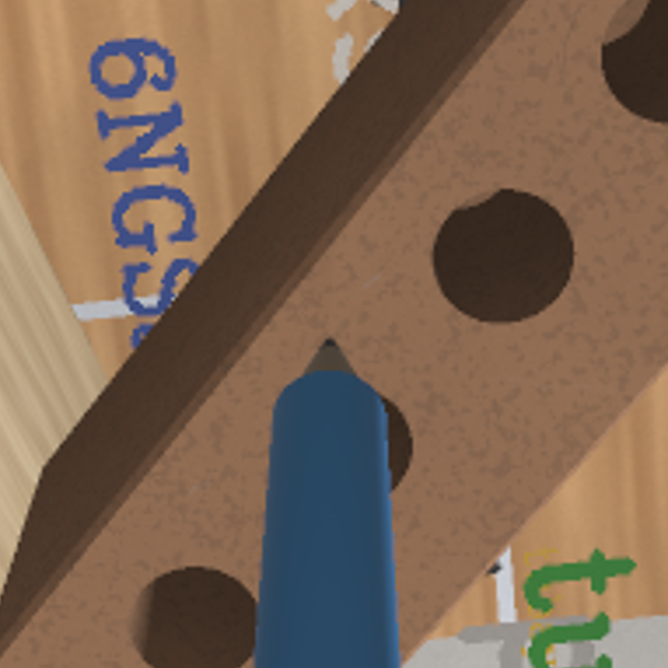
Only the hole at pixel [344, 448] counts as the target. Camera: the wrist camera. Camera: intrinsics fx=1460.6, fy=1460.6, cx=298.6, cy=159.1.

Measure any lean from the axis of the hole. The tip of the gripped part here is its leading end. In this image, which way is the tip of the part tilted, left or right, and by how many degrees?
Right, 3 degrees

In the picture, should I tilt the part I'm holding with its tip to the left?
Yes

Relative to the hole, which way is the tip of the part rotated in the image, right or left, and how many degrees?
Right, 3 degrees

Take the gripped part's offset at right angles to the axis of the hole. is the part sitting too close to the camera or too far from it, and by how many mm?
too close to the camera, 13.7 mm

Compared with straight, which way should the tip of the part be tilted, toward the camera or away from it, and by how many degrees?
Away from the camera, 6°

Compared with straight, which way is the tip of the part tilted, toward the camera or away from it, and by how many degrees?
Toward the camera, 6°

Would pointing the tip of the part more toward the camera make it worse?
Yes
